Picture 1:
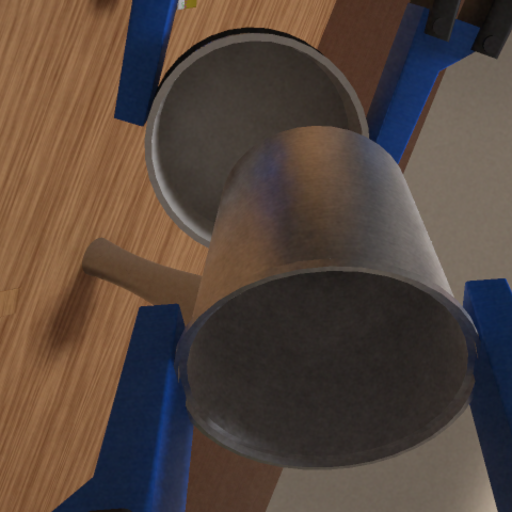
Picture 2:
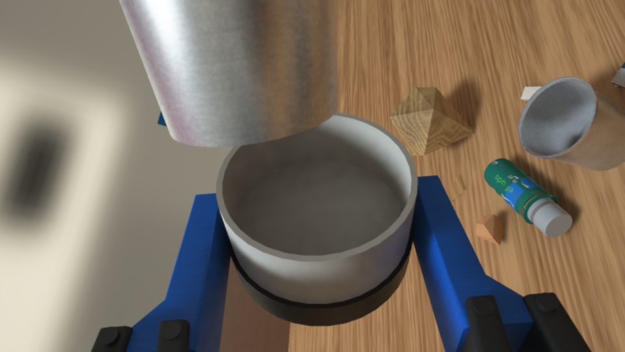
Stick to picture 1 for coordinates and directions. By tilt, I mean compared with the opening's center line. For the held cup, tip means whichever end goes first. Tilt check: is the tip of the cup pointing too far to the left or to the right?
right

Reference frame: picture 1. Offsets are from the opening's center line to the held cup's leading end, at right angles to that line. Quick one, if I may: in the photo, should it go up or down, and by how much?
Up, 11.4 mm

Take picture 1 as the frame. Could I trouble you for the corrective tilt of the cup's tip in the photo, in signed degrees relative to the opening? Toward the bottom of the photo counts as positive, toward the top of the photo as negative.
+22°

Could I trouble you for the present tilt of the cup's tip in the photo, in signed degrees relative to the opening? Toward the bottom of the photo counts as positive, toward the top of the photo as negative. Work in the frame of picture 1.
-22°

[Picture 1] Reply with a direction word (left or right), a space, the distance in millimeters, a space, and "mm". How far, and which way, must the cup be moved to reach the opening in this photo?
left 12.9 mm

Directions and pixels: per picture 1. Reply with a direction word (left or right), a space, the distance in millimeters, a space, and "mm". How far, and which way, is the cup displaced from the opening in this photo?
right 12.9 mm
